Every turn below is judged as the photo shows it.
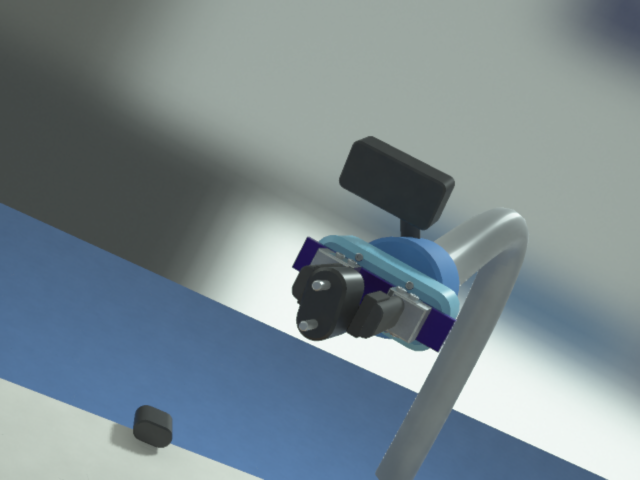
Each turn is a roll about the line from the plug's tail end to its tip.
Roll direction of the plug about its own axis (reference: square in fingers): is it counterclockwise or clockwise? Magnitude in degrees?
Counterclockwise, 10.2°
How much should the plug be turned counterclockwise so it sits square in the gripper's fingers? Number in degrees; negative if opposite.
-10.2
